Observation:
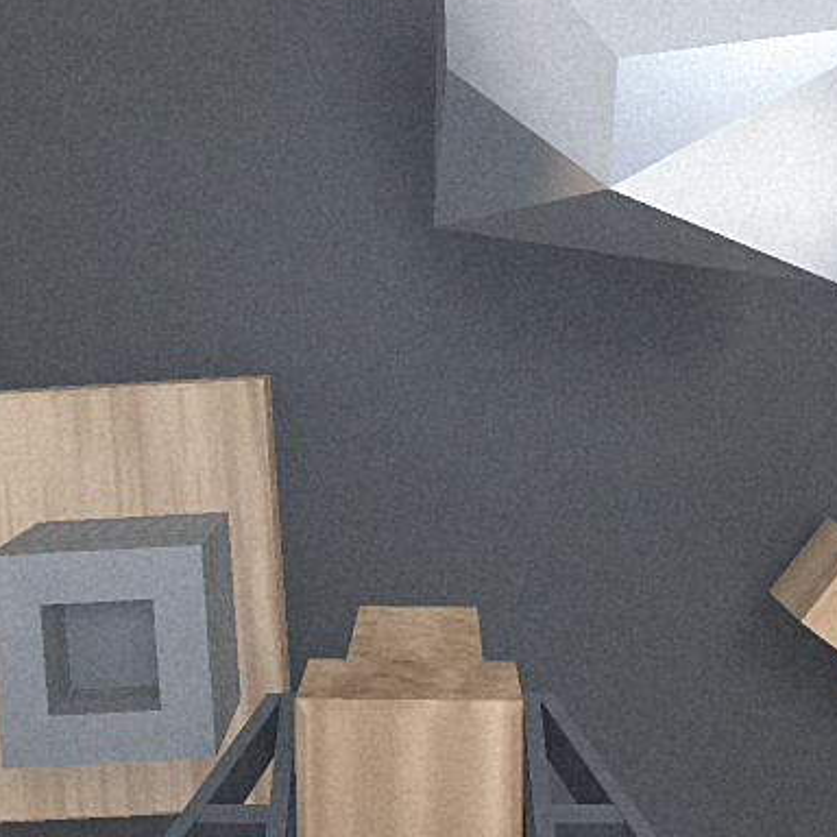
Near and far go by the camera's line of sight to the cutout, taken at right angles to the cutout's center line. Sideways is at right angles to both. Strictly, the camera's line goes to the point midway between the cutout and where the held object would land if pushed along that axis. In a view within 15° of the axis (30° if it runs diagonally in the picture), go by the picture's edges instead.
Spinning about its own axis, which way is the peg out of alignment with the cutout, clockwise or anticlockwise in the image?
It's out clockwise.
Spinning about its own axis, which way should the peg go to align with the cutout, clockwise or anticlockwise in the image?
It should go anticlockwise.
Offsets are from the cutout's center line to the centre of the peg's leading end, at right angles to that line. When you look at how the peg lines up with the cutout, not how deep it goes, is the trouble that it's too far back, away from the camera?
No
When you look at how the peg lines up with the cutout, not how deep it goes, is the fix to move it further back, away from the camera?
Yes
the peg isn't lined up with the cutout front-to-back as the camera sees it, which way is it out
forward, toward the camera
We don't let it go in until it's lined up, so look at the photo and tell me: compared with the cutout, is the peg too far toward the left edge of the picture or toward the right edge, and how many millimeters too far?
Toward the right edge, 35 mm
